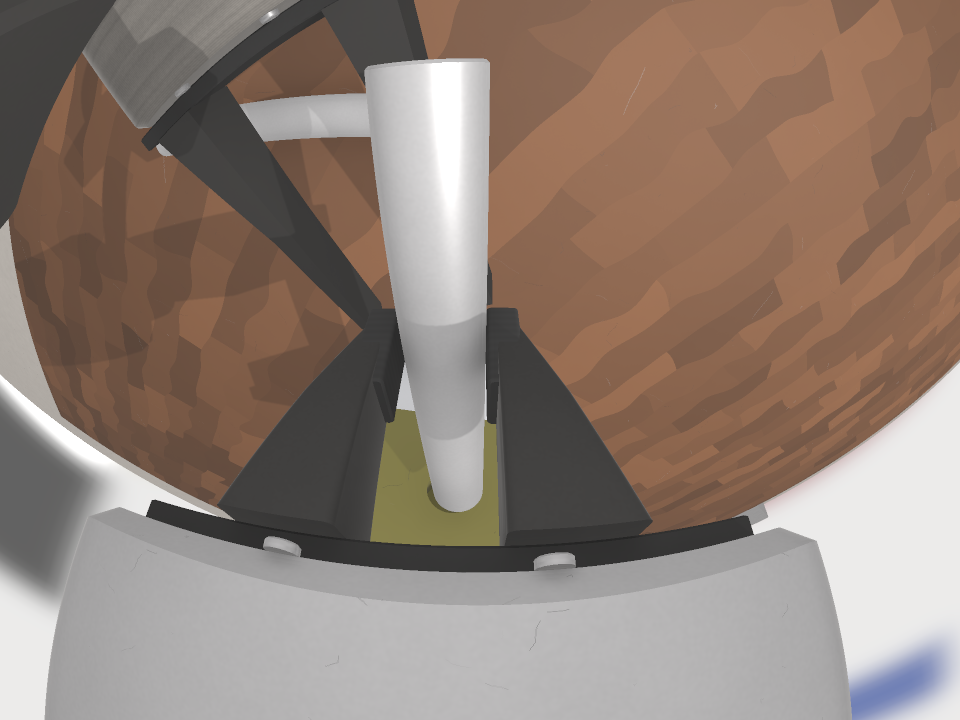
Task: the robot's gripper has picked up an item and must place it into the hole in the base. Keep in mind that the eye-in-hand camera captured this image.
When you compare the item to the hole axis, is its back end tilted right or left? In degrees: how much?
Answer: left, 11 deg
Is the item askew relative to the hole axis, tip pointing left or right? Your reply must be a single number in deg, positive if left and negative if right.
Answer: -11
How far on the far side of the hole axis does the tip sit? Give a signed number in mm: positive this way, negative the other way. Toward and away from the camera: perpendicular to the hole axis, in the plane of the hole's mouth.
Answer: -2
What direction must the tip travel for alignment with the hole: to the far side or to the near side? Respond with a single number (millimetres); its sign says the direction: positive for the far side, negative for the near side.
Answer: 2
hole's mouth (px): (450, 491)
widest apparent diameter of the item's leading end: 49 px
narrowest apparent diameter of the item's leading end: 43 px
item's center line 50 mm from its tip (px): (450, 415)
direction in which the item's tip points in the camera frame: [0.00, 0.71, 0.70]
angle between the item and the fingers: 90 deg
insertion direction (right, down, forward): [-0.19, 0.69, 0.69]
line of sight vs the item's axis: 25 deg
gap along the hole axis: 9 mm
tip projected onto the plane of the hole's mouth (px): (454, 497)
